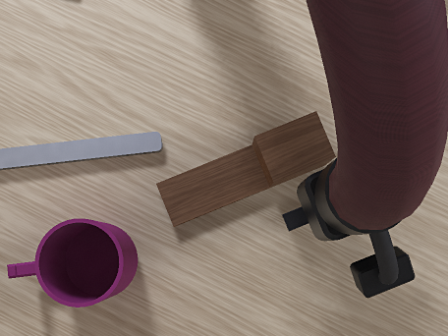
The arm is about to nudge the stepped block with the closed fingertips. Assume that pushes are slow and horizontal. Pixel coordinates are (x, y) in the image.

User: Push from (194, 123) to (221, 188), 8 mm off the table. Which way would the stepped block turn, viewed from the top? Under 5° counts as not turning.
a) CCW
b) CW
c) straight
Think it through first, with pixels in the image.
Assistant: In the image, it goes mostly down.
The center of mass is at (270, 160).
The push's line passes left of the center of mass.
Pushing down, left of the center of mass, turns it counterclockwise.
Answer: a
